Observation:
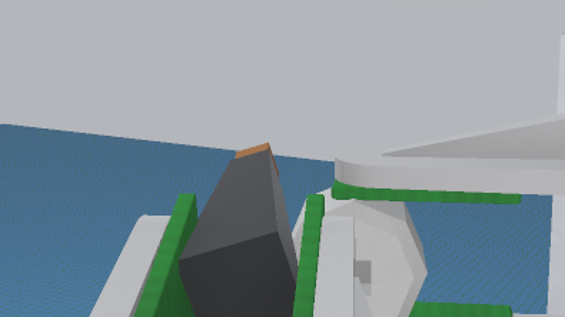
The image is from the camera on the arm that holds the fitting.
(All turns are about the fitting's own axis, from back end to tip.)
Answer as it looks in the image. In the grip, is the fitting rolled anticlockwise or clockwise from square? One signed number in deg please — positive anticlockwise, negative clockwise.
16
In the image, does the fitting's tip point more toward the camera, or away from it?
Away
